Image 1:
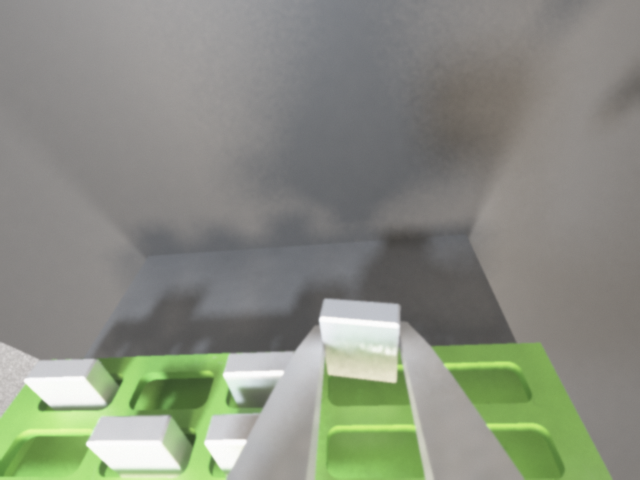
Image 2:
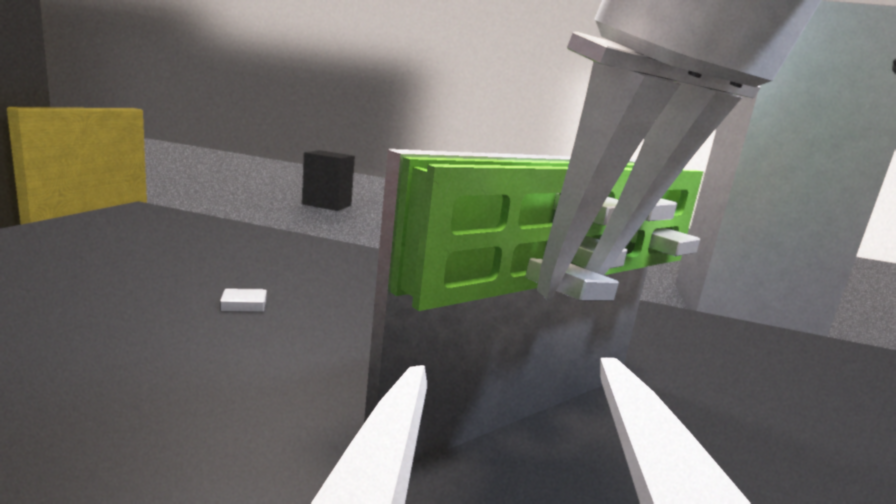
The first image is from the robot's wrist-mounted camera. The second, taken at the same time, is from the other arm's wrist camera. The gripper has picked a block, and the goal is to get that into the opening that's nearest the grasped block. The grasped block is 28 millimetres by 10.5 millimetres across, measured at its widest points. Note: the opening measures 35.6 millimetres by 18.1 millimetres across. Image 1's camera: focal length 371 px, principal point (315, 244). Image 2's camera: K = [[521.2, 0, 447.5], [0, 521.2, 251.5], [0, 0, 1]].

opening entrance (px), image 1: (370, 385)
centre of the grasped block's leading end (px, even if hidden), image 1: (362, 368)
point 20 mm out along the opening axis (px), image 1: (369, 355)
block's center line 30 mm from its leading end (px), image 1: (360, 322)
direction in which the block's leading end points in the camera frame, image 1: [0.11, 0.77, 0.63]
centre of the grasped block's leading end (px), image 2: (543, 268)
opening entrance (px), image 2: (535, 257)
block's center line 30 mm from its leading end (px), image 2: (589, 286)
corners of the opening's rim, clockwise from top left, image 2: (514, 244), (560, 239), (554, 270), (508, 277)
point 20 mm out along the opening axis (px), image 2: (564, 270)
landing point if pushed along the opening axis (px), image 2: (537, 265)
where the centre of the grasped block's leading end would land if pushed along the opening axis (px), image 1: (363, 374)

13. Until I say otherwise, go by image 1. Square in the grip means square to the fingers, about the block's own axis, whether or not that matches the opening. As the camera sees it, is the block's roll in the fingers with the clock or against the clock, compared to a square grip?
with the clock

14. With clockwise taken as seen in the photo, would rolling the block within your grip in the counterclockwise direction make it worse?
No

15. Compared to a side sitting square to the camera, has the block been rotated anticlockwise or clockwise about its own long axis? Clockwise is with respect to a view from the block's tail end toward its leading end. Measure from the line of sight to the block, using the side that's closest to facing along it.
clockwise

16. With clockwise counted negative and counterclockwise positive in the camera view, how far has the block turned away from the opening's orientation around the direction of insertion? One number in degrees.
-9°

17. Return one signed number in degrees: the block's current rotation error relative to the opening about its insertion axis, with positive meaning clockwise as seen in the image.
9

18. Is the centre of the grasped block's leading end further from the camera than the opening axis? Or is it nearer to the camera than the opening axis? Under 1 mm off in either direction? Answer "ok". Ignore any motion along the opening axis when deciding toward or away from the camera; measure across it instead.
further

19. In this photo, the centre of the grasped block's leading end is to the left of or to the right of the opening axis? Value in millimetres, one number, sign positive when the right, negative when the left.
-2.9

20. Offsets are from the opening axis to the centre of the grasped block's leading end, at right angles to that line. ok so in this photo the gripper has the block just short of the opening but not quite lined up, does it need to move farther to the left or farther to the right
farther to the right

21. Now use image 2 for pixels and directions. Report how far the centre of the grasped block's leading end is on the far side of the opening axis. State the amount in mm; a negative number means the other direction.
4.4

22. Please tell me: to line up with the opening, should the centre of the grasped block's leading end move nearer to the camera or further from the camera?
nearer
